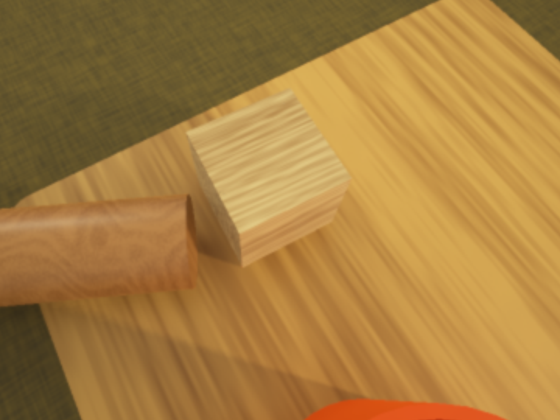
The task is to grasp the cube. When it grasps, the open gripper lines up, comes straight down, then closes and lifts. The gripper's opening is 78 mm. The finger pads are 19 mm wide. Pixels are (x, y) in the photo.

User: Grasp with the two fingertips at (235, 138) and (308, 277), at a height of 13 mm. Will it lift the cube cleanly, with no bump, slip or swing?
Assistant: Yes.
